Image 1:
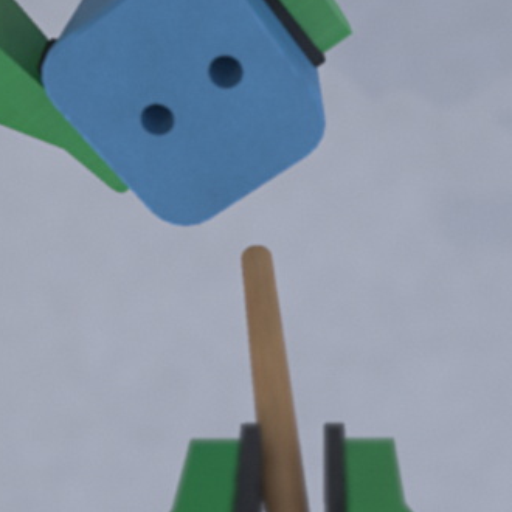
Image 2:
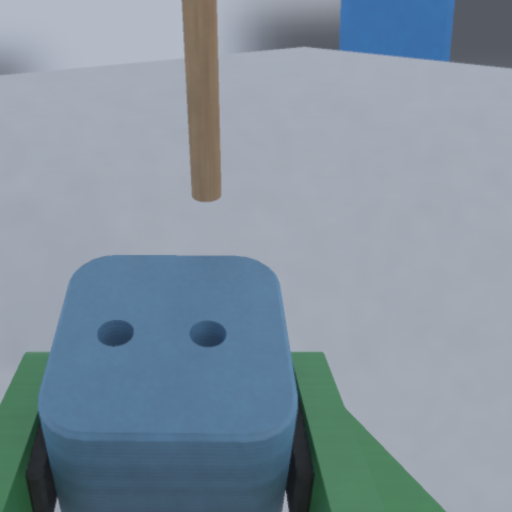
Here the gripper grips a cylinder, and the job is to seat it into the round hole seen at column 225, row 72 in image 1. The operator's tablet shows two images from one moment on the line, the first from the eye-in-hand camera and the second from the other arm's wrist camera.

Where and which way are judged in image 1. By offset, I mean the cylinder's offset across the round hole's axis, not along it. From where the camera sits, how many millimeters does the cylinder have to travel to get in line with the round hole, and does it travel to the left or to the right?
5.4 mm, to the left
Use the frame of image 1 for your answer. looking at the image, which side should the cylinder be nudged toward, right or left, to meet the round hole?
left
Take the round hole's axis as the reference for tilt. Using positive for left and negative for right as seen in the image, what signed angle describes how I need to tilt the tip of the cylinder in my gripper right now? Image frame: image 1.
-4°
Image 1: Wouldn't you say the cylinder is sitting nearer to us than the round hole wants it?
No
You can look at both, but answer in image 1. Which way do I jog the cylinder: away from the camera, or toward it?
toward
